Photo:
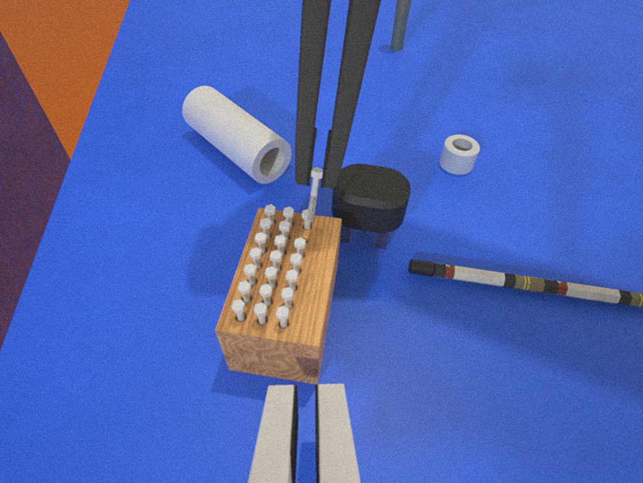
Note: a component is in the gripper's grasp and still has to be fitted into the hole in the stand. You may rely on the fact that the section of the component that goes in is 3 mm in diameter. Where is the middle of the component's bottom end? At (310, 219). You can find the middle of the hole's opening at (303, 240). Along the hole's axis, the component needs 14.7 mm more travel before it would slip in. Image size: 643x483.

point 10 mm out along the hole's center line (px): (303, 226)
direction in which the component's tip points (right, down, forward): [-0.14, 0.78, 0.62]
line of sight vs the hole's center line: 40°
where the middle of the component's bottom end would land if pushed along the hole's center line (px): (310, 240)
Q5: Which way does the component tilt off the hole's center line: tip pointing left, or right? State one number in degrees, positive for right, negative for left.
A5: -7
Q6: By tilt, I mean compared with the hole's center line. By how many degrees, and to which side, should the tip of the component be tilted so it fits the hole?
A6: 7° to the right
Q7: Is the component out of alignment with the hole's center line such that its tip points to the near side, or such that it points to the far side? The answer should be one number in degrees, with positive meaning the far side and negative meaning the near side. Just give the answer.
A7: -11
